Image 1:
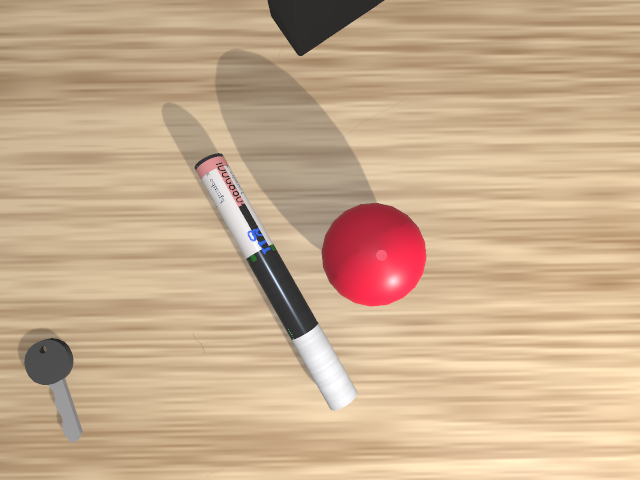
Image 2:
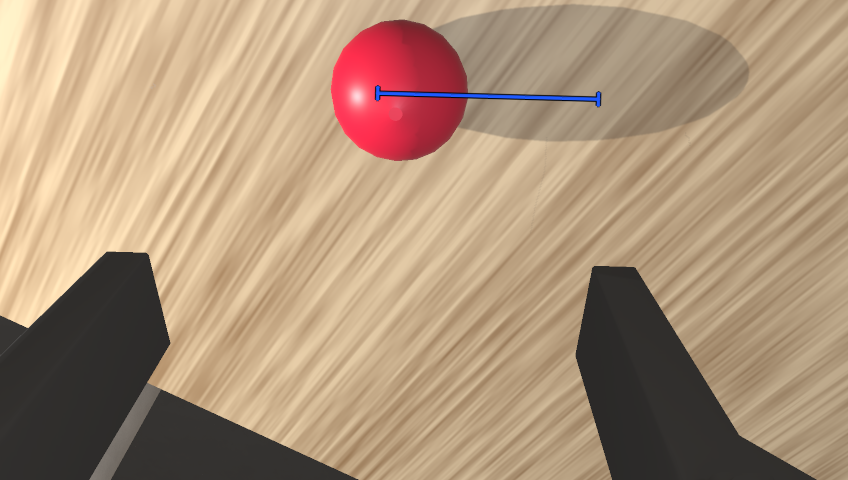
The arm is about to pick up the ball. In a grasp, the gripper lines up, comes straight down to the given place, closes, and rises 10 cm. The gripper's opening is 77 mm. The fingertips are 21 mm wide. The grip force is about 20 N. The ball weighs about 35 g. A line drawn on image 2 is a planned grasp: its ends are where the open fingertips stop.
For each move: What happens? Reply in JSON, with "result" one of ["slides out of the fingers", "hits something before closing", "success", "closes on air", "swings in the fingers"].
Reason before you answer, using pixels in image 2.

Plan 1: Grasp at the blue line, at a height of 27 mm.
Open fingertips: (377, 93) and (598, 99)
Way in: a finger hits the ball at (372, 111).
Answer: {"result": "hits something before closing"}
